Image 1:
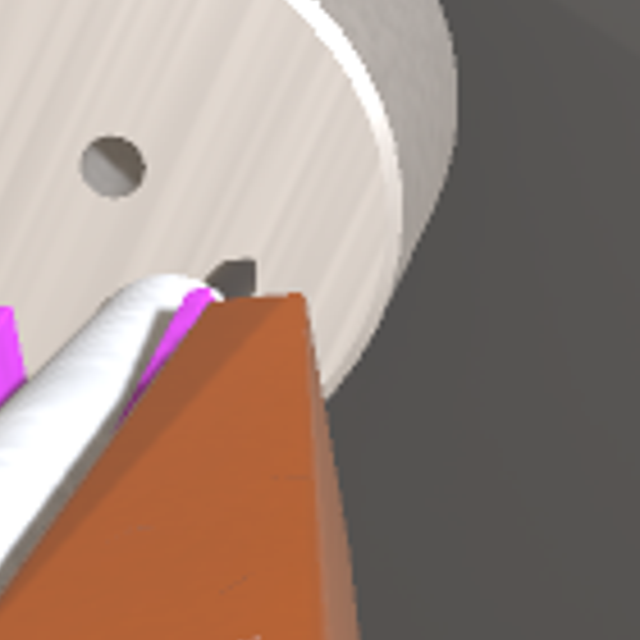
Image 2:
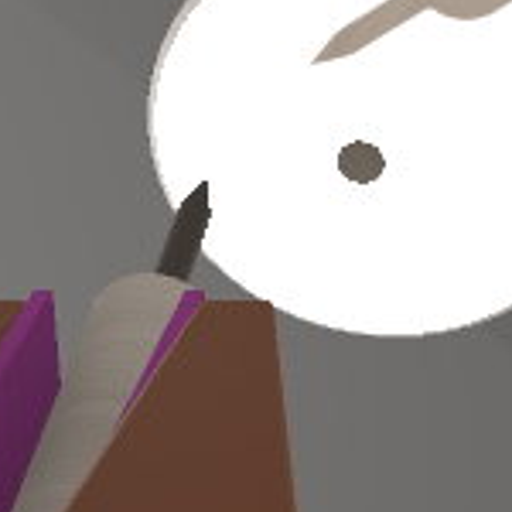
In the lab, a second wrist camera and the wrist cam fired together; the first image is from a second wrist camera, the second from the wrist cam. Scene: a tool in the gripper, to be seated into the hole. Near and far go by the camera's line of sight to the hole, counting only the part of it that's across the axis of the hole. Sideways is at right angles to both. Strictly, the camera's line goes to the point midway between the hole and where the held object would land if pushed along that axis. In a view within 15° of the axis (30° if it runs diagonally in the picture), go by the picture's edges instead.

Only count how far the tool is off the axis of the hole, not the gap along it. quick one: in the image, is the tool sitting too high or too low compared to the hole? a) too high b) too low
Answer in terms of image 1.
b
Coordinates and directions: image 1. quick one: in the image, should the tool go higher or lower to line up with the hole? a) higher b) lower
a
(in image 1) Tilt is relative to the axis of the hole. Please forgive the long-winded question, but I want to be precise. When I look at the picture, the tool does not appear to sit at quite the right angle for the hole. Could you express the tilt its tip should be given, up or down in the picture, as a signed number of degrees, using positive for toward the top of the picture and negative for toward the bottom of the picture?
+7°
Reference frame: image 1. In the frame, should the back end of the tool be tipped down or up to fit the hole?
down
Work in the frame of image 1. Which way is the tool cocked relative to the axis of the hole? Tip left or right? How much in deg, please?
1 degree right
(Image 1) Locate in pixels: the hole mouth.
(112, 166)
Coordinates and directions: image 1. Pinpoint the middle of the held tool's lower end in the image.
(252, 261)
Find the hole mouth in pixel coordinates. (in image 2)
(360, 162)
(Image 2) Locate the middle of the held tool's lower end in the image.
(205, 182)
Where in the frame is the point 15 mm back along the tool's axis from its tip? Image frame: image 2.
(155, 320)
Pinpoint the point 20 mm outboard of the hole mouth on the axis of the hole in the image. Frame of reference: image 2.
(309, 311)
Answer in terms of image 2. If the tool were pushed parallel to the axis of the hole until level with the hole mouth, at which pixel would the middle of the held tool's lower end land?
(230, 126)
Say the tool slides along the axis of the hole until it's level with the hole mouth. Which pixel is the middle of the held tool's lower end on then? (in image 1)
(287, 202)
